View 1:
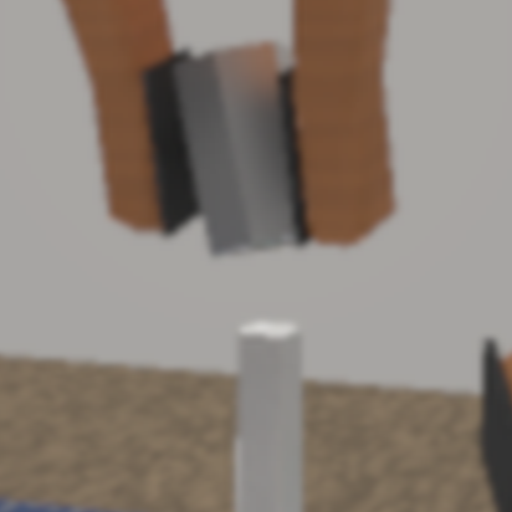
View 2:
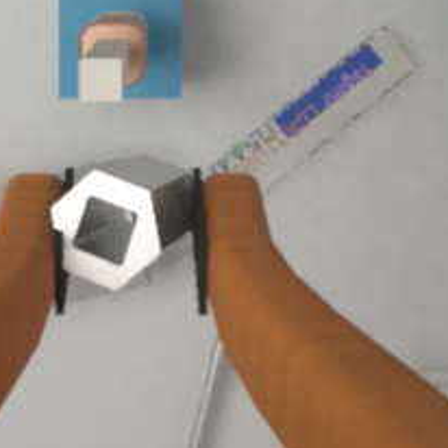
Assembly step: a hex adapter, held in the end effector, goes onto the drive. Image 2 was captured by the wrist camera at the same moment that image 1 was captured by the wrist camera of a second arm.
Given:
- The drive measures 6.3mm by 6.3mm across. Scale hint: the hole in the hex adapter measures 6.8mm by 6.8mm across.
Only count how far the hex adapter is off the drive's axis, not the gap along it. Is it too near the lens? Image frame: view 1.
Yes
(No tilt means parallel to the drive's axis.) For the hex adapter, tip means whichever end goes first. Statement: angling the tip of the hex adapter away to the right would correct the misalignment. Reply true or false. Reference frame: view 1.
false
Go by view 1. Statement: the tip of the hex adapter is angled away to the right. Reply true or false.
true
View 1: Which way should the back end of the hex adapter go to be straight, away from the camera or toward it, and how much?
Toward the camera, 10.5 degrees.
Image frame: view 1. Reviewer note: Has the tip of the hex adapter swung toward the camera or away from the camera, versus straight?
The tip has swung 10.5° toward the camera.
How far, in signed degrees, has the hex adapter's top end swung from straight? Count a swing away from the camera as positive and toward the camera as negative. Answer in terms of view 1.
+10.5°
